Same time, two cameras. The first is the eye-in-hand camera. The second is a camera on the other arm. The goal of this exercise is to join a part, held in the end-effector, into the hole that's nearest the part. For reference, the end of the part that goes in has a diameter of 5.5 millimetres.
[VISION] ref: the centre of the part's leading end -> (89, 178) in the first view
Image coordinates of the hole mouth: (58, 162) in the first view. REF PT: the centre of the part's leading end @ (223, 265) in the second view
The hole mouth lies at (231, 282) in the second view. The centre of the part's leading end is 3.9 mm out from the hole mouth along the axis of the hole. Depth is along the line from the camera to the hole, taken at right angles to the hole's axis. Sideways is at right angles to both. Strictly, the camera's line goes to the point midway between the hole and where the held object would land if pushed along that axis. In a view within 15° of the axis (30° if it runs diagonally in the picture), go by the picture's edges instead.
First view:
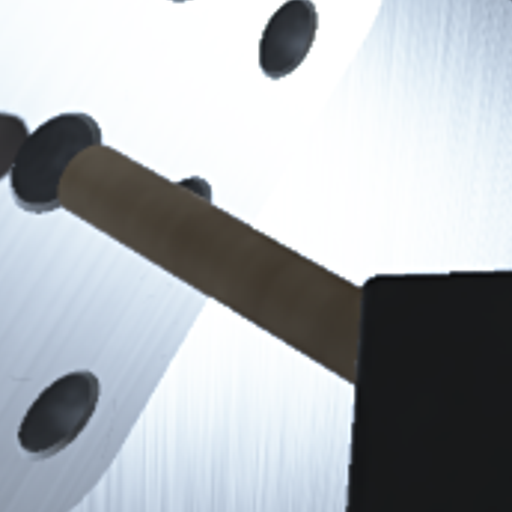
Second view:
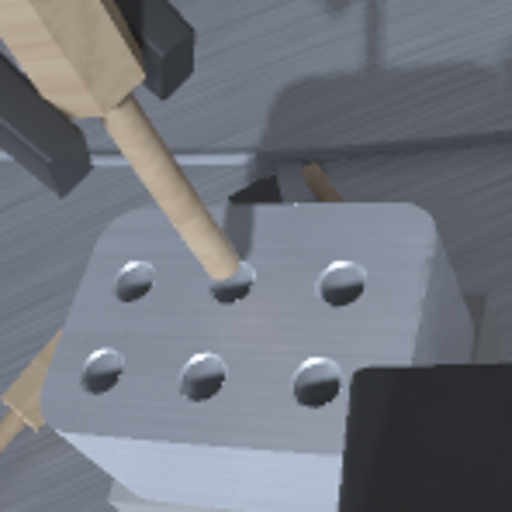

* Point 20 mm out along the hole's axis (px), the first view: (255, 280)
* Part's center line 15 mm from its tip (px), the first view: (241, 267)
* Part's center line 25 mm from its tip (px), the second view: (154, 164)
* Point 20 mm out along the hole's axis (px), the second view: (177, 207)
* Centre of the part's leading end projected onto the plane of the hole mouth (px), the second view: (233, 278)
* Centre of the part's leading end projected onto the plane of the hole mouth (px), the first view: (53, 157)

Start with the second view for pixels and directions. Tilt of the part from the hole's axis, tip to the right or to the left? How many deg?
0°

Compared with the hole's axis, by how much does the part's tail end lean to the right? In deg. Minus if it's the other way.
0

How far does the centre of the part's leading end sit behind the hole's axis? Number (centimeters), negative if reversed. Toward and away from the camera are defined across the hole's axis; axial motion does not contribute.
0.0

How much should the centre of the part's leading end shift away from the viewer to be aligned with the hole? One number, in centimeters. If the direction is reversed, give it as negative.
0.0

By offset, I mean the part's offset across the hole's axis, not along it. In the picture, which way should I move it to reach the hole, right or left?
left

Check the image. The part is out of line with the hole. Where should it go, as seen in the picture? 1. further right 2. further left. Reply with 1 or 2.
2

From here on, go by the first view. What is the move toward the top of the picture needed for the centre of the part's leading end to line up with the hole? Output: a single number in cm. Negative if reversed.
0.0
